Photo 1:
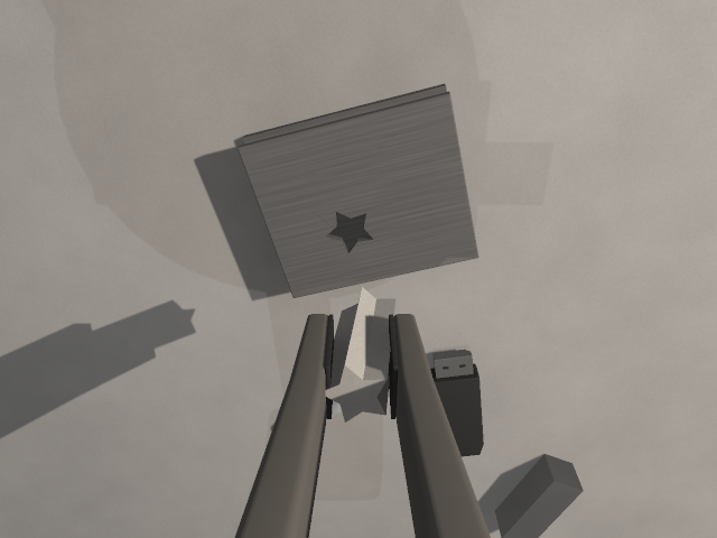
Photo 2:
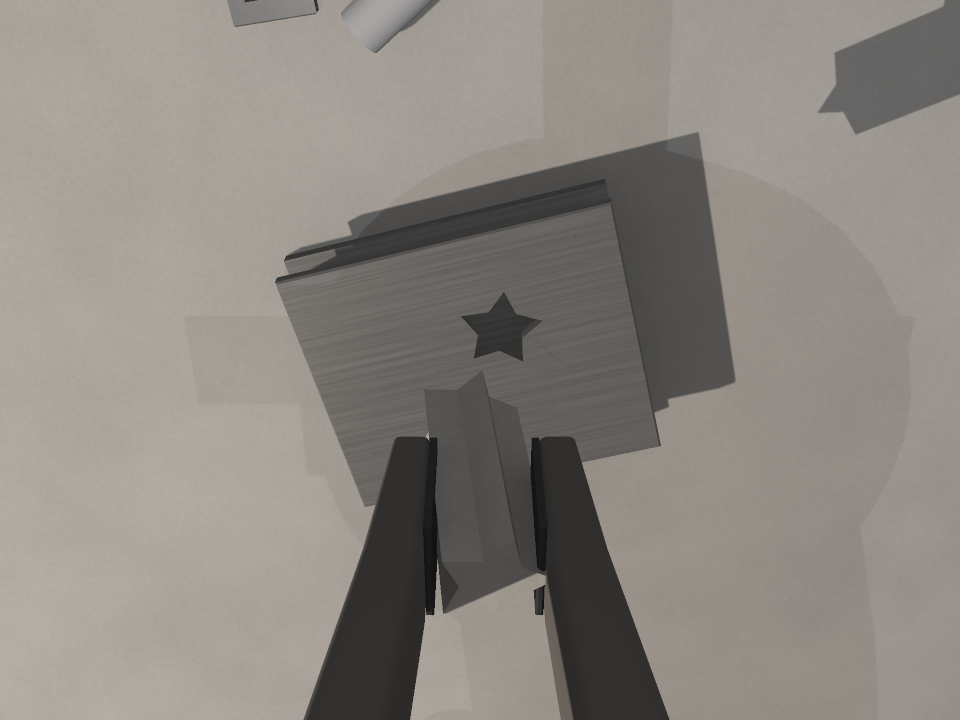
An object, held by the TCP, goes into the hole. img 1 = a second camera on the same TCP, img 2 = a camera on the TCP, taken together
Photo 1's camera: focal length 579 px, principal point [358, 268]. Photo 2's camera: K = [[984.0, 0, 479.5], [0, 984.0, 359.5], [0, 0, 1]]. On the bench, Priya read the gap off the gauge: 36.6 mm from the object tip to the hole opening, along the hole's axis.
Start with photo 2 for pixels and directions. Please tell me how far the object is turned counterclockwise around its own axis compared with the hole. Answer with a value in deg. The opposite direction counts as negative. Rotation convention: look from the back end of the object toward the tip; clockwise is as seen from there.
-14
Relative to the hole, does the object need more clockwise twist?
No.
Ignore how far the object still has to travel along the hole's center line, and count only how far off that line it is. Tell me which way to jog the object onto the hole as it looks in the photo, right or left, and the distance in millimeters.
Right, 6 millimeters
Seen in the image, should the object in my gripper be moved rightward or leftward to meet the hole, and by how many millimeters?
Rightward, 6 mm
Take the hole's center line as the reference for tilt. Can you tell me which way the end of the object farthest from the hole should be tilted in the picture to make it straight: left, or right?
Left
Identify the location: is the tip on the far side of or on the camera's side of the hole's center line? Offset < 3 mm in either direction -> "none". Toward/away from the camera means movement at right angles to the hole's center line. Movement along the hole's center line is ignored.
camera's side
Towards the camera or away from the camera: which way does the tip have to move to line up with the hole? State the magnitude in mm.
away, 6 mm
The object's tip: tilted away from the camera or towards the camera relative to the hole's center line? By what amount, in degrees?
towards, 5 degrees
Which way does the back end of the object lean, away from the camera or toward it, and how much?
Away from the camera, 5 degrees.
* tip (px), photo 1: [371, 312]
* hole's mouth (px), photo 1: [349, 231]
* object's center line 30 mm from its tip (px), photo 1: [358, 380]
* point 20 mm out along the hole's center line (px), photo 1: [349, 262]
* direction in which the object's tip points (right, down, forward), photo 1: [0.11, -0.43, 0.90]
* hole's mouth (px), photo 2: [500, 330]
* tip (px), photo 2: [466, 410]
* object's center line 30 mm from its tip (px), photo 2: [488, 554]
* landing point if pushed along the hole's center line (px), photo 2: [468, 302]
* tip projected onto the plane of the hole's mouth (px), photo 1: [368, 247]
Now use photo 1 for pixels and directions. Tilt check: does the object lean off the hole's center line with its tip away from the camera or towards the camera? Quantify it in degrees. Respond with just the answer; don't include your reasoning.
away, 5 degrees
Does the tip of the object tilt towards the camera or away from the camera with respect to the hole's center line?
away
